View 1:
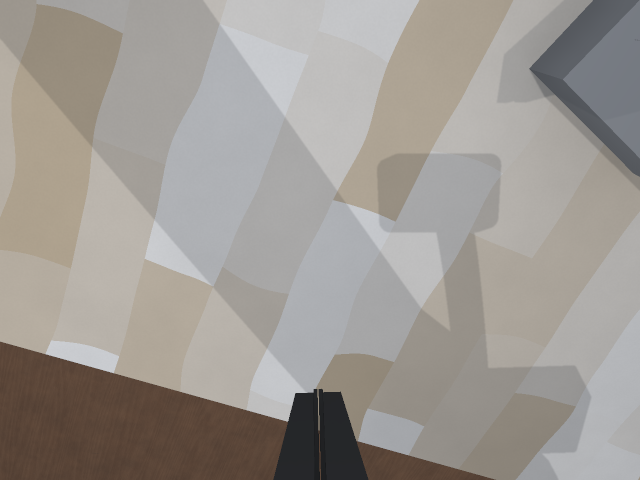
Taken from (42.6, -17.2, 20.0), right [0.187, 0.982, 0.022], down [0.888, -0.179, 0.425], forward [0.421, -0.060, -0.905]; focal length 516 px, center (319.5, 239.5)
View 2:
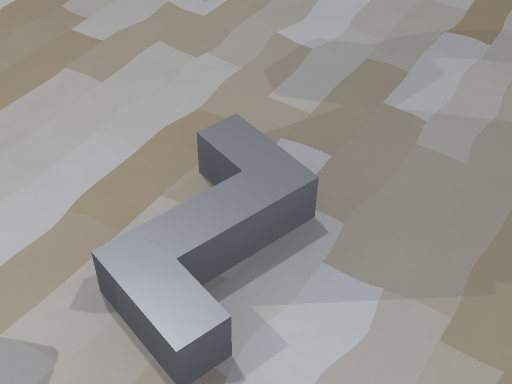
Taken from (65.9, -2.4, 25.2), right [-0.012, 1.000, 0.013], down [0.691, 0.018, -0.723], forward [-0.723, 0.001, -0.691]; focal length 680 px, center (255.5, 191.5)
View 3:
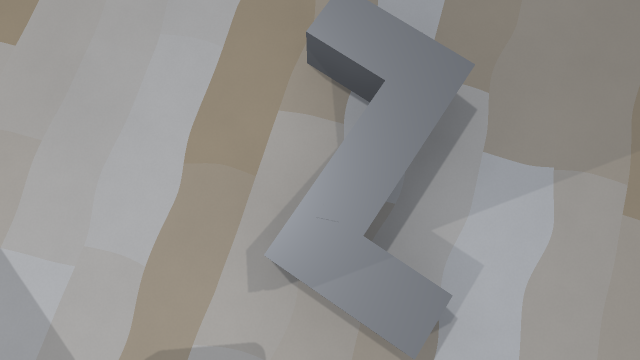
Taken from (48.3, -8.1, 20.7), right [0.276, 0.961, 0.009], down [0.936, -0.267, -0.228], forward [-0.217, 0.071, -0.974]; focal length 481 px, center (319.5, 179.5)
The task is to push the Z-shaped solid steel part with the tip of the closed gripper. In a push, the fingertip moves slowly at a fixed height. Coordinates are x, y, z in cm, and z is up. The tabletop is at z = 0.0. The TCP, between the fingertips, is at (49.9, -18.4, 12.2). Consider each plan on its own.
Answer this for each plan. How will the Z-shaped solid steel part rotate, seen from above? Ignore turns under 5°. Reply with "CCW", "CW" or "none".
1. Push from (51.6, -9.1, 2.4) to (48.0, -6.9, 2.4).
none
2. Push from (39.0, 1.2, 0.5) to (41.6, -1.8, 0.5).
none
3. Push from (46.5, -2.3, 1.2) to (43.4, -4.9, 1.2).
none
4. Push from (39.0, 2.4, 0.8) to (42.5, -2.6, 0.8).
none
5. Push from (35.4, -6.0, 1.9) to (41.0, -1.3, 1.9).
CW
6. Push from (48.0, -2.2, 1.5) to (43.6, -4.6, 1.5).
none
